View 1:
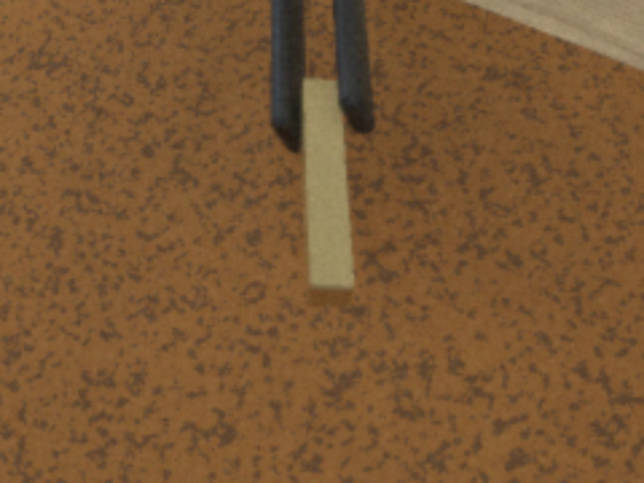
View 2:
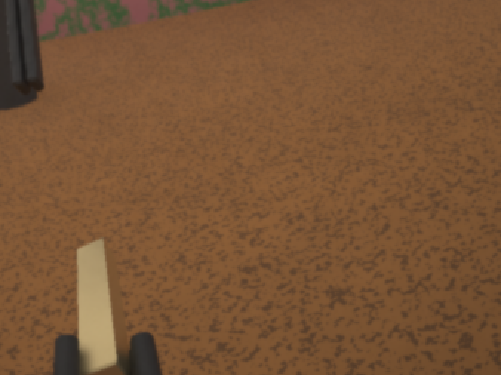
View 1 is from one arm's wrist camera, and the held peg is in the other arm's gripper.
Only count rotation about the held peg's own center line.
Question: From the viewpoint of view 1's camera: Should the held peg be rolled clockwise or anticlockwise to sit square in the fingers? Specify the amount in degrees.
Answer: anticlockwise, 28 degrees
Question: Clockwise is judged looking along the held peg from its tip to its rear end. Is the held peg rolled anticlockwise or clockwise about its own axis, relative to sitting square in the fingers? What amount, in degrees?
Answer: clockwise, 28 degrees
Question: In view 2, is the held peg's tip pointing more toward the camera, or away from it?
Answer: away
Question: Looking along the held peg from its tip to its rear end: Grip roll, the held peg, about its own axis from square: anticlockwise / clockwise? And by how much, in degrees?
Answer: clockwise, 28 degrees
